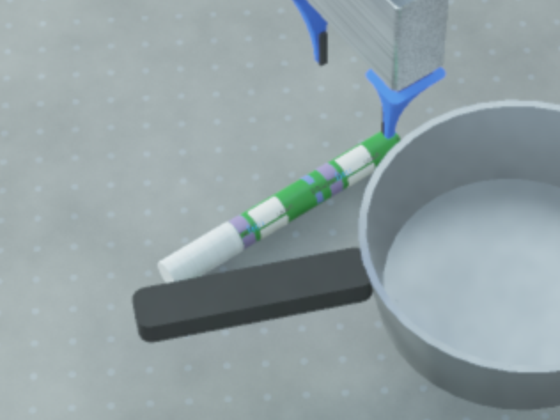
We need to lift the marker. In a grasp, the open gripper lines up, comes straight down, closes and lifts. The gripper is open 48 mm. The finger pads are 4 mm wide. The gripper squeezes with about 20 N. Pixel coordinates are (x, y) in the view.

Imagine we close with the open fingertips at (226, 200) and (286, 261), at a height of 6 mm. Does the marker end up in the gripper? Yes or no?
Yes
